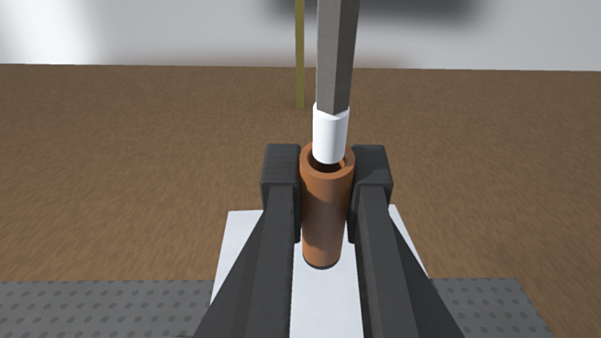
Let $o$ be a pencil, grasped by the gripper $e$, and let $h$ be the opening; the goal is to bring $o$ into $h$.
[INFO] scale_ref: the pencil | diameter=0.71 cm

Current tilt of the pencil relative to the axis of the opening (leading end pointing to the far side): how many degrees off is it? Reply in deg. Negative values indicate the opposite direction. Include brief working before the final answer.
If it were straight, the pencil would be seen about 43° from end-on
It's seen about 44° from end-on
Its back end leans 44 - 43 = 1° to the far side, so its leading end points to the near side
=> -1

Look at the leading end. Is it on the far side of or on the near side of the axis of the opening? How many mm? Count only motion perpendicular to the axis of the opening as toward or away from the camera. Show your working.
Leading end at [328, 155], opening at [327, 157]
Gap along the axis ≈ 1.1 mm
Pushed straight in, it lands at [328, 158]
Its miss has a component of 0.5 px to the near side
Scale that way ≈ 3.18 px/mm
Offset = 0.5 / 3.18 = 0.2 mm
=> 0.2 mm to the near side
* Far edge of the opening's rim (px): [328, 144]
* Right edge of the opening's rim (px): [346, 159]
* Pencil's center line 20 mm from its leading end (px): [333, 80]
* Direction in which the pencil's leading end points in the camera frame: [-0.02, 0.64, 0.77]
